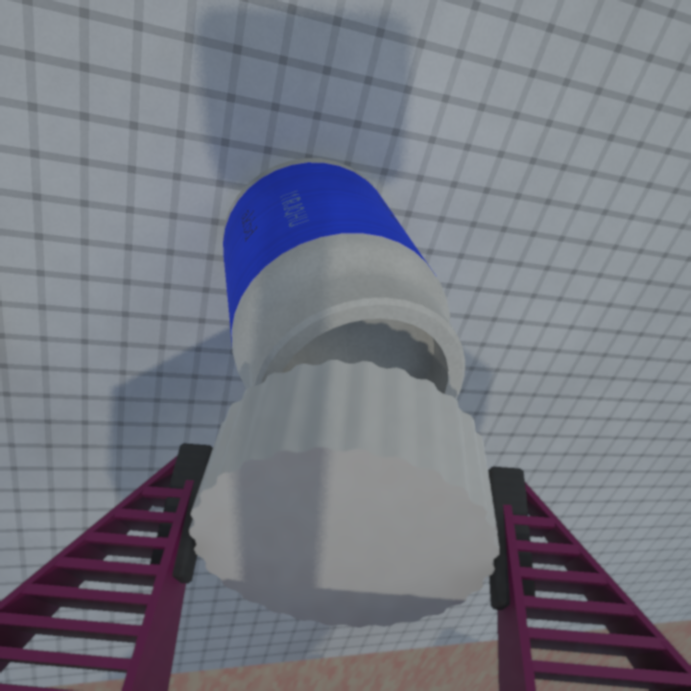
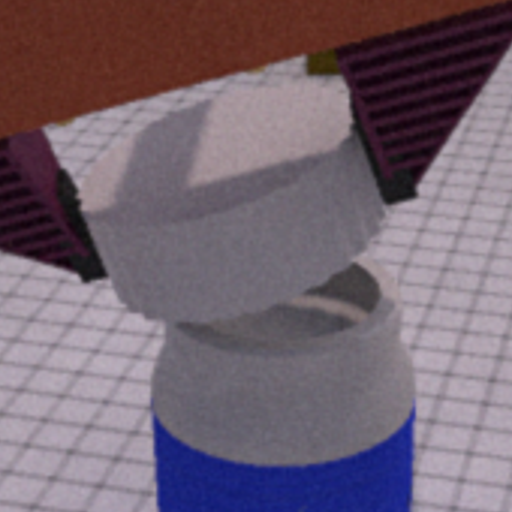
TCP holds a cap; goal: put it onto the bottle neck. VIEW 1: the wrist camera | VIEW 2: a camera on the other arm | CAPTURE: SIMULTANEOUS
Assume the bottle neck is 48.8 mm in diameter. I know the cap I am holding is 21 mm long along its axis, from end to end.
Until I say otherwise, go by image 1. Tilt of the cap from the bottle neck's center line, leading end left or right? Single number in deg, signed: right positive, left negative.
16
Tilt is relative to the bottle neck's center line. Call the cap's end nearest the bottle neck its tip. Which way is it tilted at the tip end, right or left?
right
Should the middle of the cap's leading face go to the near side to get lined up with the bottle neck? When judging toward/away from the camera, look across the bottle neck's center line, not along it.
Yes
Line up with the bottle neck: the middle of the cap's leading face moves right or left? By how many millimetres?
7.4 mm right
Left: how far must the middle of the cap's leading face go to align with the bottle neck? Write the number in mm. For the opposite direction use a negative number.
-7.4
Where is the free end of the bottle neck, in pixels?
(363,393)
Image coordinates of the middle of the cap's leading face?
(350,462)
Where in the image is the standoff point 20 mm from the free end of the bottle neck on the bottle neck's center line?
(387,459)
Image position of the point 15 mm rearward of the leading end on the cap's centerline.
(344,523)
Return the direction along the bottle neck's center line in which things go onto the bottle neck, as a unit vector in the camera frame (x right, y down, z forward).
[-0.22, -0.58, 0.79]
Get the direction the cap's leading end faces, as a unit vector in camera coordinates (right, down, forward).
[0.07, -0.61, 0.79]
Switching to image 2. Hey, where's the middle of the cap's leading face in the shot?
(249,244)
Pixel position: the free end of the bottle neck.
(282,291)
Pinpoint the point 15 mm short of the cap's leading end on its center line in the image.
(225,178)
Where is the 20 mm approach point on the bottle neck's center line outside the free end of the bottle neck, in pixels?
(281,202)
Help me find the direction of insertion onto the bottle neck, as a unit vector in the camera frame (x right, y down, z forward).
[-0.01, 0.86, 0.51]
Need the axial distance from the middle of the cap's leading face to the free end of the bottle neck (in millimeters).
13.8
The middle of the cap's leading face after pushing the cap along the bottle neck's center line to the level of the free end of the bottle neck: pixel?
(251,306)
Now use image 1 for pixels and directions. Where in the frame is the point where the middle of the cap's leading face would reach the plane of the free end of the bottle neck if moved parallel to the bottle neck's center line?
(336,417)
